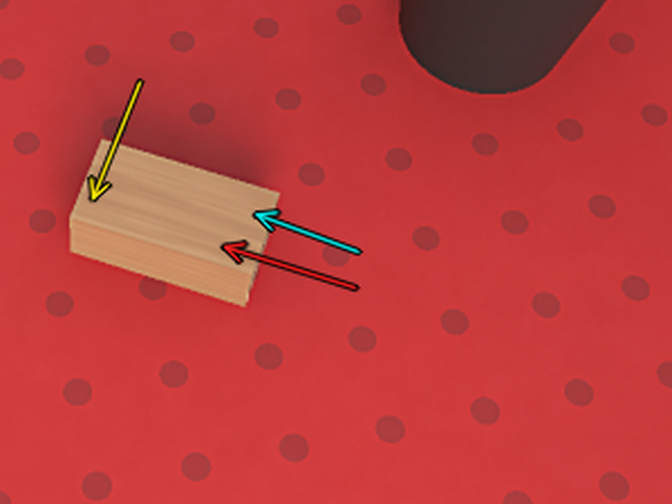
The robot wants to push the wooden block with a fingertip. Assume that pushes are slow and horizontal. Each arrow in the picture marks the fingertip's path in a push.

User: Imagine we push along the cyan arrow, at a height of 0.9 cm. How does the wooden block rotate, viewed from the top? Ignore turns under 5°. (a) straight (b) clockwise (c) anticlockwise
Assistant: c
